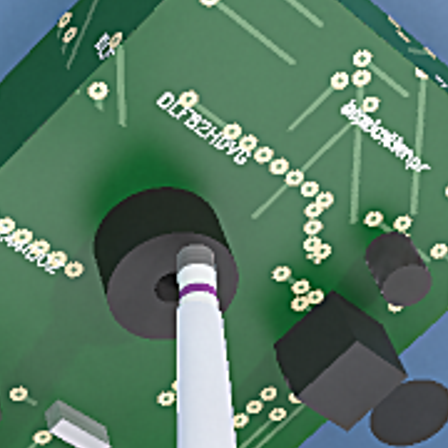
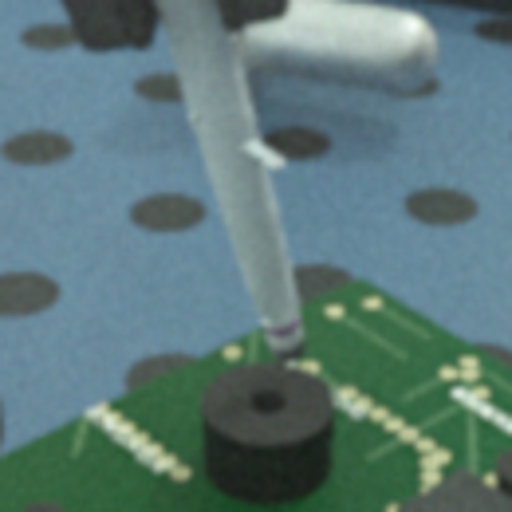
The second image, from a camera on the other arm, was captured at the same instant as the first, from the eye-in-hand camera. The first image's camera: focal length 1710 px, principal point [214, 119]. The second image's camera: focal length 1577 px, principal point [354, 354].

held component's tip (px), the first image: [195, 255]
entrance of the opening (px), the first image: [173, 287]
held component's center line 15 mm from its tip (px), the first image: [203, 387]
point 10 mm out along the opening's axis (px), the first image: [195, 351]
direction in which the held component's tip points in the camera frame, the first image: [-0.06, -0.74, 0.66]
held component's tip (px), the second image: [289, 350]
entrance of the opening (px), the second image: [268, 401]
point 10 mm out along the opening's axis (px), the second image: [268, 319]
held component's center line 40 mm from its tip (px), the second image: [203, 51]
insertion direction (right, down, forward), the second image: [-0.03, 0.81, 0.59]
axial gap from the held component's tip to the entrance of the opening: 2 mm
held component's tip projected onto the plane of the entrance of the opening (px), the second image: [289, 369]
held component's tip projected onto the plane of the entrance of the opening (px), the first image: [190, 240]
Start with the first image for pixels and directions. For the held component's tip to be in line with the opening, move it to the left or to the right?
left
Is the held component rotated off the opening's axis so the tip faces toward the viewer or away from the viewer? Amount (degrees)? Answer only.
toward, 13 degrees
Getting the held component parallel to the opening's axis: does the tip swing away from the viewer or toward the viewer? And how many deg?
away, 13 degrees
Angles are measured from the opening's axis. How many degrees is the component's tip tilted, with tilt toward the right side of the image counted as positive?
13°
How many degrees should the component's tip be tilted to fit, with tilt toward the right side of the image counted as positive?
-13°
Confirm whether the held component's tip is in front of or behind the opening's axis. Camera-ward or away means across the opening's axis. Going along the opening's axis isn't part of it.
in front
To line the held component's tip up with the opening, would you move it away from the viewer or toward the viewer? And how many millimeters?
away, 5 mm
